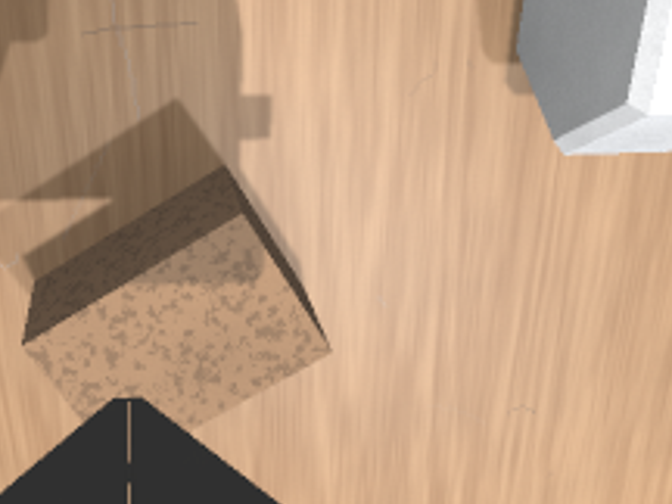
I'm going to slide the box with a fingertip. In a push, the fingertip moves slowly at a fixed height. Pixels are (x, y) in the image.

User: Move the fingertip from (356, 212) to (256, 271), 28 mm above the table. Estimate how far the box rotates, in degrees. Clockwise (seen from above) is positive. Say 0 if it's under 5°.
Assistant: 0
